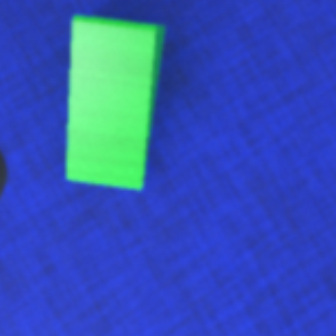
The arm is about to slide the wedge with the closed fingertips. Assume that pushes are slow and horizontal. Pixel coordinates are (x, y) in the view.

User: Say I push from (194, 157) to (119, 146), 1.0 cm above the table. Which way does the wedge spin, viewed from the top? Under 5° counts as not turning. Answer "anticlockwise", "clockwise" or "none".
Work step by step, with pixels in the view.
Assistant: In the view, it goes mostly left.
The center of mass is at (115, 79).
The push's line passes below the center of mass.
Pushing left, below the center of mass, turns it clockwise.
Answer: clockwise
